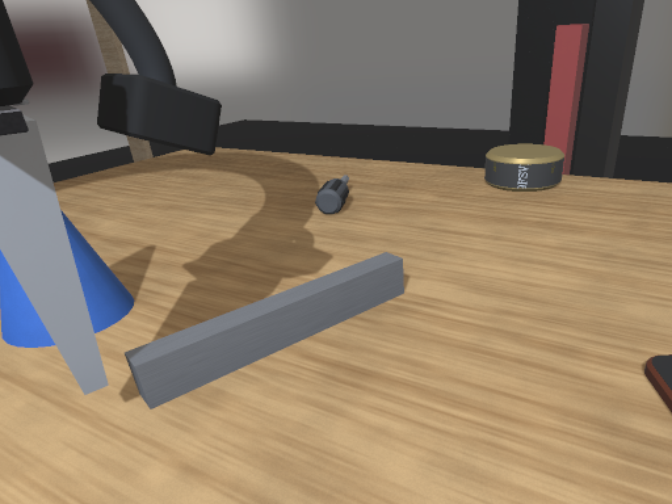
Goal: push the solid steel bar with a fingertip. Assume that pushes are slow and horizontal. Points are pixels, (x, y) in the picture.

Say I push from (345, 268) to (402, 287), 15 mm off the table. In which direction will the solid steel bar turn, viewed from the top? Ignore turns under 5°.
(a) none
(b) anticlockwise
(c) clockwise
c
